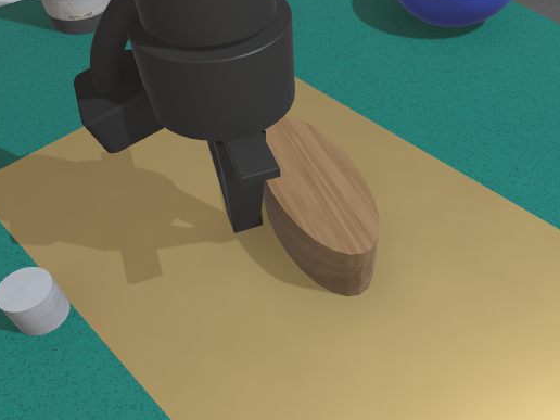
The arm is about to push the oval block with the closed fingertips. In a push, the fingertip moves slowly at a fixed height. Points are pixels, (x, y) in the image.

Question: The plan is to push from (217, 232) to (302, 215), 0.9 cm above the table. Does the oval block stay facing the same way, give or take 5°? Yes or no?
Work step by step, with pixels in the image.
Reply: In the image, it goes mostly right.
The center of mass is at (314, 201). Projected to the push's height, it's at (314, 213).
The push's line passes through the center of mass.
Pushing right, through the center of mass, slides it with almost no turn.
Answer: Yes
